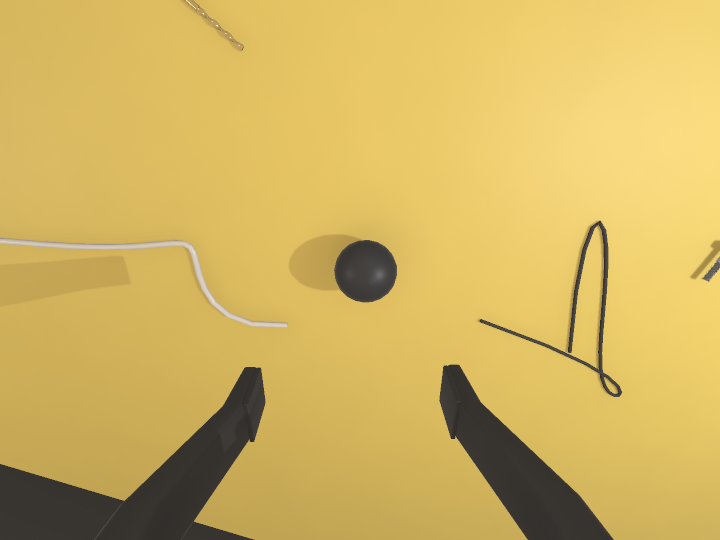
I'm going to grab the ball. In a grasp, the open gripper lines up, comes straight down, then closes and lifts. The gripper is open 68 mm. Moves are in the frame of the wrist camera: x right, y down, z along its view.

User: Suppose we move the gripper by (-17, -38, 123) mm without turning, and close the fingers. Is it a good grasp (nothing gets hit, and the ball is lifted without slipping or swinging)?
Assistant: No

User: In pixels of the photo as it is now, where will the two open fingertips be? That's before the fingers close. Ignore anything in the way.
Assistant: (285, 278) and (379, 277)

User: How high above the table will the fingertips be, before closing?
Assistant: 33 mm
